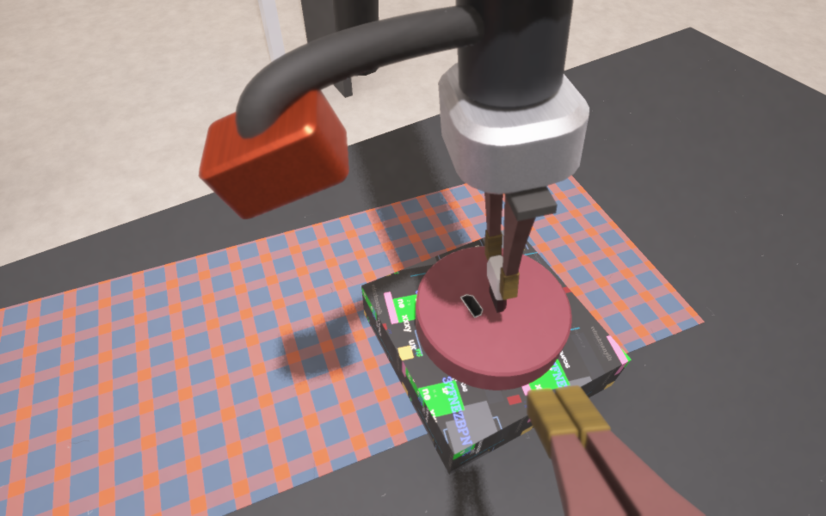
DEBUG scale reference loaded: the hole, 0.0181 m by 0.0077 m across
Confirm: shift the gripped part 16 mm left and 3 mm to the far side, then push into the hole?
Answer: Not yet. Tilt the gripped part's back end 7.2° right, pivoting on its tip. Roll it 16.8° counterclockwise, as seen from its back end. Then make that move, and push it straight in.

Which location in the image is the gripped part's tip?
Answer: (498, 301)

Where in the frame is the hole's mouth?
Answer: (472, 305)

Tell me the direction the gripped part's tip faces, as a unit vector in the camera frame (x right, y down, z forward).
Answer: [0.10, 0.67, 0.74]

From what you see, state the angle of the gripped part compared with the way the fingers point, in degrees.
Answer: 0.0°

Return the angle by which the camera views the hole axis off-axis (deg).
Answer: 34.8°

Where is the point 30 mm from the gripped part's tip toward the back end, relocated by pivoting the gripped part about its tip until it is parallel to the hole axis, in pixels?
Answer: (505, 274)

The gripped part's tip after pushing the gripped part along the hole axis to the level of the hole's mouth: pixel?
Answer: (495, 313)
